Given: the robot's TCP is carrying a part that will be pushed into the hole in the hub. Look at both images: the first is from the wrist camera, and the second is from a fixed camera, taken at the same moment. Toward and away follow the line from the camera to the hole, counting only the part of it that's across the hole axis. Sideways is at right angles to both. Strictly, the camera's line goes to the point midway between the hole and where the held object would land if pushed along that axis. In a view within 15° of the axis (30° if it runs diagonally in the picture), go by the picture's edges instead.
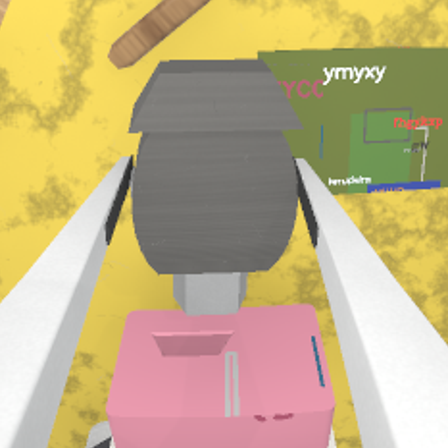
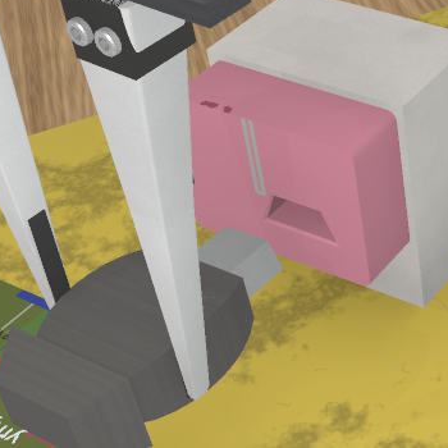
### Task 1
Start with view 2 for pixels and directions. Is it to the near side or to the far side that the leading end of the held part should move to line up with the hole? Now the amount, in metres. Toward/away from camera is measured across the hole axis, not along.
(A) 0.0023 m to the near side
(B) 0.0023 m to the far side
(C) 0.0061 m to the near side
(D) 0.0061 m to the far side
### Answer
C

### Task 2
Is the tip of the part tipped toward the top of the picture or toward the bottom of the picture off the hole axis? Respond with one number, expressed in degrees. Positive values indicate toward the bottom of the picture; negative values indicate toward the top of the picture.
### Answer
2.8

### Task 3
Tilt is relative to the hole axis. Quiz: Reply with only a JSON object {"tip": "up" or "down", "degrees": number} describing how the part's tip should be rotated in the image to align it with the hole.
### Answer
{"tip": "up", "degrees": 2.8}

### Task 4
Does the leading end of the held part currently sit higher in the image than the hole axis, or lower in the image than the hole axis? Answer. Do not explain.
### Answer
Higher

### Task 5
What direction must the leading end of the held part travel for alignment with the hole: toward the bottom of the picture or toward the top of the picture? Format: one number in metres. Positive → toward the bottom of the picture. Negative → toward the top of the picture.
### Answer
0.0038

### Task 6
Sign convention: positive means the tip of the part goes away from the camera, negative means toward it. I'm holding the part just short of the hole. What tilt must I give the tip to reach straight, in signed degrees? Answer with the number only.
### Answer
2.6
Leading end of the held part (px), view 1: (210, 306)
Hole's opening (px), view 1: (191, 343)
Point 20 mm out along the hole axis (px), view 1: (187, 295)
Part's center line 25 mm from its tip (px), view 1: (212, 239)
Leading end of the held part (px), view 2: (250, 244)
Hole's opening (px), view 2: (297, 218)
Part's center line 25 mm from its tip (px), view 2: (188, 296)
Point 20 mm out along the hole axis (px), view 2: (254, 259)
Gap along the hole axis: 0.0139 m
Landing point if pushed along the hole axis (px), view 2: (280, 217)
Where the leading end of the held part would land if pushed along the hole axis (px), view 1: (212, 338)
